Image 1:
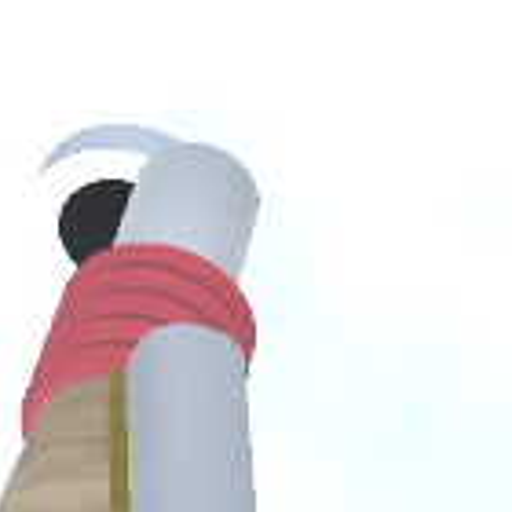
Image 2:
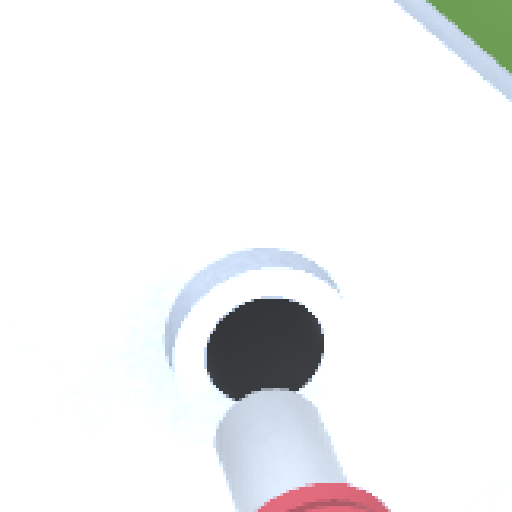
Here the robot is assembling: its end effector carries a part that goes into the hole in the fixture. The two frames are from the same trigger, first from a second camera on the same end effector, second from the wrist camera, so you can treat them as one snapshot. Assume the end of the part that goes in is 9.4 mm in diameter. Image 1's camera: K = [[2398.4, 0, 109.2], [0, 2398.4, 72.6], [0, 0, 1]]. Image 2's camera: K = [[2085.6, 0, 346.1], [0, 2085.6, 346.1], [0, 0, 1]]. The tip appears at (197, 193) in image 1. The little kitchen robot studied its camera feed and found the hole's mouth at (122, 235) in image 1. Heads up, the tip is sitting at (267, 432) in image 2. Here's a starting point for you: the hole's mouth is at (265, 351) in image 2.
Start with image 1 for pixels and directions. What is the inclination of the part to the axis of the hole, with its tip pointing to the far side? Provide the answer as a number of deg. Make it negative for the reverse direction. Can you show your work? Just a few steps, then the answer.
If it were straight, the part would be seen about 36° from end-on
It's seen about 34° from end-on
Its back end leans 36 - 34 = 2° to the near side, so its tip points to the far side
=> 2
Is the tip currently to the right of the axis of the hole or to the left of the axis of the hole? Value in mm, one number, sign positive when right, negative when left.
4.1
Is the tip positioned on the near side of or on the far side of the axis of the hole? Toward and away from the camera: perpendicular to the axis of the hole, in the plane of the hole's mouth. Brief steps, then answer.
Image 1: tip at (197, 193), hole at (122, 235)
Image 2: tip at (267, 432), hole at (265, 351)
Let g be the gap along the axis, d the offset away from image 1's camera, and s the offset to the right in image 1
s ≈ 4.1 mm
In image 1 it looks -5.1 mm out along the axis: 0.61 g + 0.79 d - 0.01 s = -5.1
In image 2 it looks 6.4 mm out along the axis: 0.54 g - 0.82 d + 0.17 s = 6.4
Solving: g = 0.4 mm, d = -6.7 mm
=> Near side
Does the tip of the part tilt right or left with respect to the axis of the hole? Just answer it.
Left
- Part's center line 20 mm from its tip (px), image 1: (148, 353)
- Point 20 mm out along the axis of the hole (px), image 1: (54, 398)
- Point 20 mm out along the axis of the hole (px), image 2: (325, 482)
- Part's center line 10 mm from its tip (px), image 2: (294, 502)
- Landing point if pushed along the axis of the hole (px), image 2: (266, 429)
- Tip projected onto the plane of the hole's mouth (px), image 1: (199, 190)
